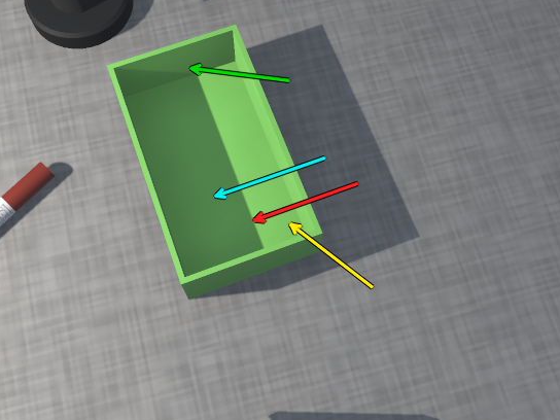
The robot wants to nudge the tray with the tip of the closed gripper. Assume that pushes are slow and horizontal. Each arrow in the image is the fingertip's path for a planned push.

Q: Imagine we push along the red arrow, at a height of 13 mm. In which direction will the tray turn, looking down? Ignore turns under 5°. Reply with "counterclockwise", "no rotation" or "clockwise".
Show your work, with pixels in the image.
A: The push goes from (356, 183) to (255, 220).
In the image, it goes mostly left.
The center of mass is at (213, 162).
The push's line passes below the center of mass.
Pushing left, below the center of mass, turns it clockwise.
Answer: clockwise
